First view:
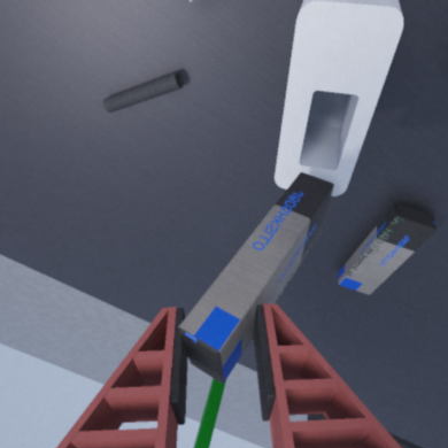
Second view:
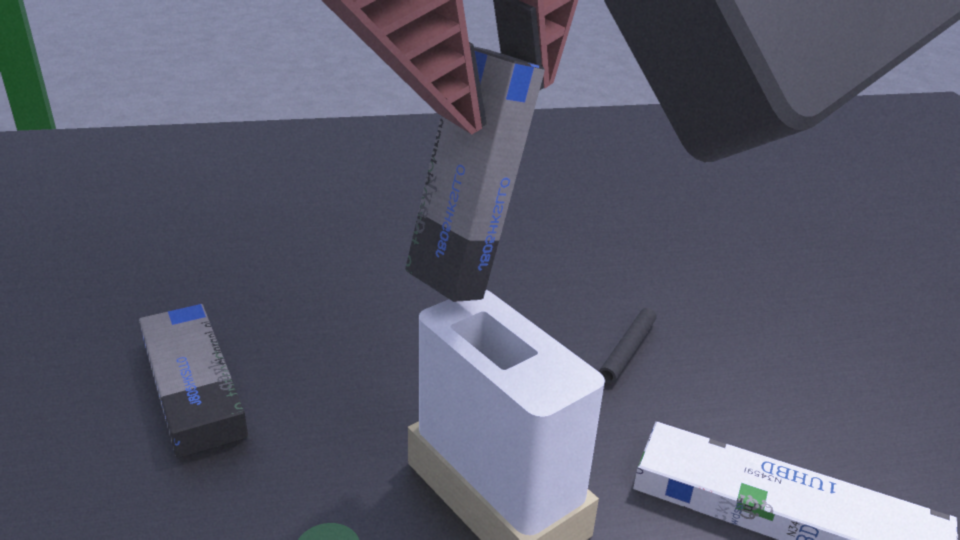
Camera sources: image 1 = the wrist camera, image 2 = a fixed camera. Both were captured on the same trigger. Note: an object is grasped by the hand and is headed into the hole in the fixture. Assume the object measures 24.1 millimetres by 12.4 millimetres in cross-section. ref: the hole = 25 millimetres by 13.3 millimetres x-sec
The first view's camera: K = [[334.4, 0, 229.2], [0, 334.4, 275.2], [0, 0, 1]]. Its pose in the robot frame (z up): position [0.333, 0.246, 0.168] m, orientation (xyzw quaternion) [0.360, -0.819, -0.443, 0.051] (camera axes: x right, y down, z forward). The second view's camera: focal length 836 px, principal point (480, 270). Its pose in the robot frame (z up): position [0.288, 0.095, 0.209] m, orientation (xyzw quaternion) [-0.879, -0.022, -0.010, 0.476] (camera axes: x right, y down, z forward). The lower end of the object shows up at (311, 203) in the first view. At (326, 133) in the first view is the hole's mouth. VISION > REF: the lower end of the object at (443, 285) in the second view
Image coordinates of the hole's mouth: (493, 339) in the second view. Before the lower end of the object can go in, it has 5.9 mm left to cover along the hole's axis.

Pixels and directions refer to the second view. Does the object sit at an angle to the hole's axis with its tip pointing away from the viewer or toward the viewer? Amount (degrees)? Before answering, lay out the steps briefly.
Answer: If it were straight, the object would be seen about 56° from end-on
It's seen about 71° from end-on
Its rear end leans 71 - 56 = 15° away from the viewer, so its tip points toward the viewer
So: 15 degrees toward
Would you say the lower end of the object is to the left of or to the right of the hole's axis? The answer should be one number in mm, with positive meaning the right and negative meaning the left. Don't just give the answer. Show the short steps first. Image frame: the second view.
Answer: Tip at (443, 285), hole at (493, 339)
Gap along the axis ≈ 5.9 mm
Pushed straight in, it lands at (443, 301)
Its miss has a component of 51.6 px to the left
Scale that way ≈ 3.41 px/mm
Offset = 51.6 / 3.41 = 15.1 mm
So: -15.1
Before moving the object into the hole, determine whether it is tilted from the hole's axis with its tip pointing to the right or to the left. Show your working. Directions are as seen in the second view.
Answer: Tip at (443, 285)
50 mm back along its center line: (484, 121)
If it were straight, that would be at (445, 130)
The difference has a component of 37.5 px to the right
At about 3.66 px/mm, that's 37.5 / 3.66 = 10.2 mm
Its rear end leans asin(10.2 / 50) = 12° that way, so its tip points to the left
So: left
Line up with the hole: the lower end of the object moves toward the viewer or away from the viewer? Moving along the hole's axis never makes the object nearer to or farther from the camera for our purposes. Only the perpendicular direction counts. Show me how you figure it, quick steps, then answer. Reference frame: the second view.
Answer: The second view: tip at (443, 285), hole at (493, 339)
The first view: tip at (311, 203), hole at (326, 133)
Let g be the gap along the axis, d the offset away from the second view's camera, and s the offset to the right in the second view
s ≈ -15.2 mm
In the second view it looks 15.1 mm out along the axis: 0.79 g + 0.61 d + 0.02 s = 15.1
In the first view it looks -2.1 mm across the axis (right is positive): -0.72 d - 0.7 s = -2.1
Solving: g = 5.8 mm, d = 17.7 mm
So: toward
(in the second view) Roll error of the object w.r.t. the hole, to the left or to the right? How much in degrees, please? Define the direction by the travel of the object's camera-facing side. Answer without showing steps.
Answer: 1 degree right
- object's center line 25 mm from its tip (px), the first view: (279, 249)
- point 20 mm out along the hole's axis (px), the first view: (321, 169)
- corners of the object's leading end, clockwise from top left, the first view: (302, 172), (333, 183), (319, 230), (293, 219)
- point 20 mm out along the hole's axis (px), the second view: (496, 281)
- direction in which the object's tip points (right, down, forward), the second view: [-0.24, 0.92, 0.29]
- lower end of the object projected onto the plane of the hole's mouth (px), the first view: (313, 193)
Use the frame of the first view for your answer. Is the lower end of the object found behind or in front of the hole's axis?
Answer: behind
